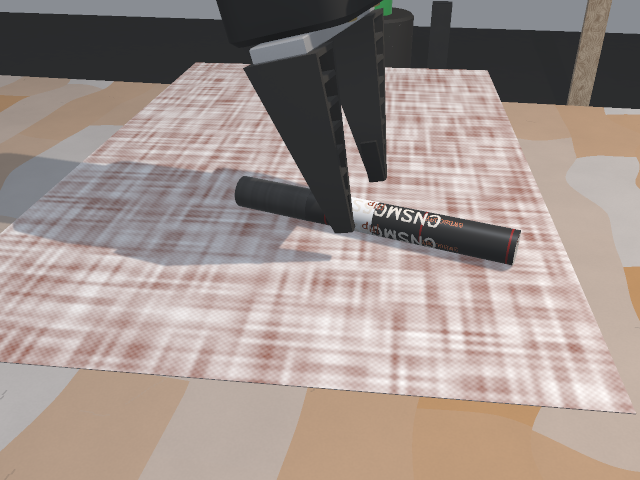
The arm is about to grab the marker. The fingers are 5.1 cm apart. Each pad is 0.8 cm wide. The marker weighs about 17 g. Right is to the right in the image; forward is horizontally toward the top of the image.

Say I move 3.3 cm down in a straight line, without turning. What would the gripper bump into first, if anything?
The table
